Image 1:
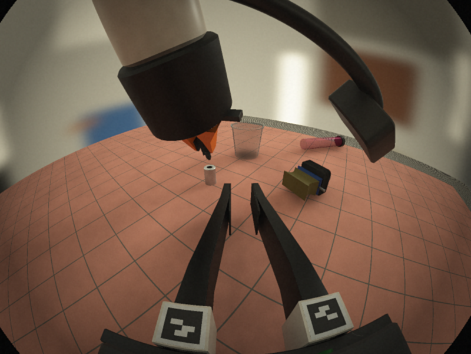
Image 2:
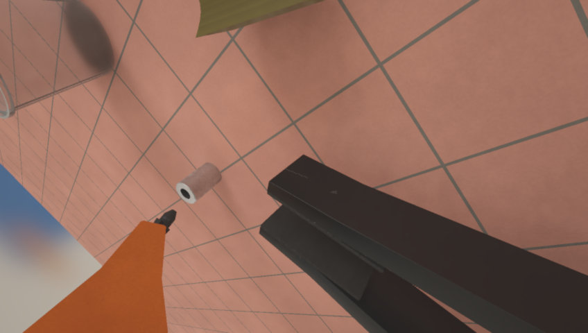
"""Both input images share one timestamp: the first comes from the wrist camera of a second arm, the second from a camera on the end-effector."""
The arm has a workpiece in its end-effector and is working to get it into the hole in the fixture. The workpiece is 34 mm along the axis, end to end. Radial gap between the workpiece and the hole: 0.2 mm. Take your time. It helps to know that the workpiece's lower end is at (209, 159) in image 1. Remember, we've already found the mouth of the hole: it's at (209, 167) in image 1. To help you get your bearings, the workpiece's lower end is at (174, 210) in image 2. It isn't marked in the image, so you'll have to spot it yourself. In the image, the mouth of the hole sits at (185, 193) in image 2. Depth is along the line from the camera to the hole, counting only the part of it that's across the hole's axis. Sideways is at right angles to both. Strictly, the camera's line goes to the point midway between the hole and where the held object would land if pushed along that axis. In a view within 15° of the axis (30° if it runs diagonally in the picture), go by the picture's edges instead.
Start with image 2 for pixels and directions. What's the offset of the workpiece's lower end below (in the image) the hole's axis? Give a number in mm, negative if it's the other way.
3.2
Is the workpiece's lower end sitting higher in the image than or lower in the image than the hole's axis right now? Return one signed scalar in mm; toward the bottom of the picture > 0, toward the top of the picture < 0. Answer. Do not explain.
3.2
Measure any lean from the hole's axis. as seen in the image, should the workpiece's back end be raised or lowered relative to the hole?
it should be raised.
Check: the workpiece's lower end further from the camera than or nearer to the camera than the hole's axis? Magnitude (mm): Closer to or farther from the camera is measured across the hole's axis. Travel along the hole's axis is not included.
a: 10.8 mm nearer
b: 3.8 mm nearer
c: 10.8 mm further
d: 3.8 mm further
b
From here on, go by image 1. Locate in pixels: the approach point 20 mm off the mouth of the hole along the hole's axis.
(208, 150)
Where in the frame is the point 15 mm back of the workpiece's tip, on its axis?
(205, 147)
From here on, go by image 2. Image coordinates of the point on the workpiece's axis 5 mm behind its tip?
(167, 219)
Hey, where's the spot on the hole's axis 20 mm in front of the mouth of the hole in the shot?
(152, 219)
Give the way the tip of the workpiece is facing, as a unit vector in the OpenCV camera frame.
[0.41, -0.70, 0.59]
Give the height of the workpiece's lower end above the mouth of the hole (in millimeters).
11.6 mm
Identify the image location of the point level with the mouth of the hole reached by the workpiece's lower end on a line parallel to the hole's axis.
(192, 196)
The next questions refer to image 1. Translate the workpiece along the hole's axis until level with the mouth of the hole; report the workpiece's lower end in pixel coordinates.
(210, 169)
